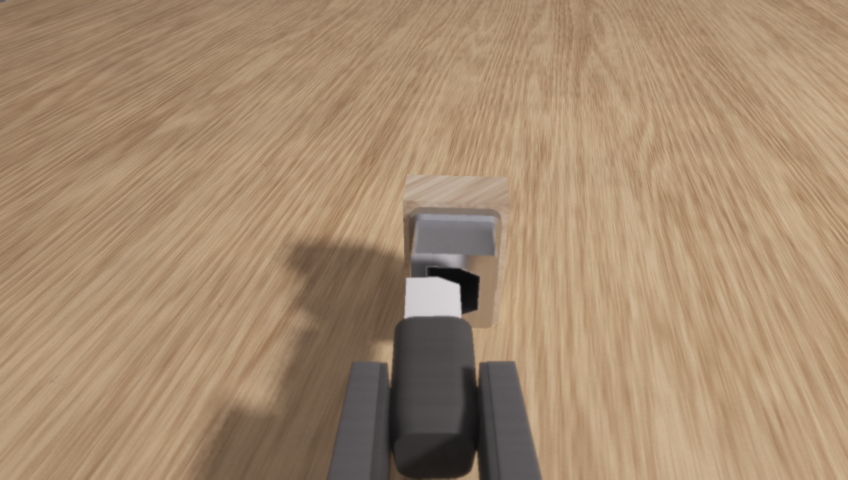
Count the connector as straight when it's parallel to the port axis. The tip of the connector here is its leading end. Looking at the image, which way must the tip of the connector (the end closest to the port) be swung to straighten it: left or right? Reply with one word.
right
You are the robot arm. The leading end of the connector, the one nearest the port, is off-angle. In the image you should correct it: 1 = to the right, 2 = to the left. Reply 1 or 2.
1
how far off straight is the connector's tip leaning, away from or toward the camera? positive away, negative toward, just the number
-1.5°
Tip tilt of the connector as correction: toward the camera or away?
As correction, the tip should be tilted 1.5° away from the camera.
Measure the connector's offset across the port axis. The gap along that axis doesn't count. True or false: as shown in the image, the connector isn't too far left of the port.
False
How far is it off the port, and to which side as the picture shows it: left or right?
5 mm to the left
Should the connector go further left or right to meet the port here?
right
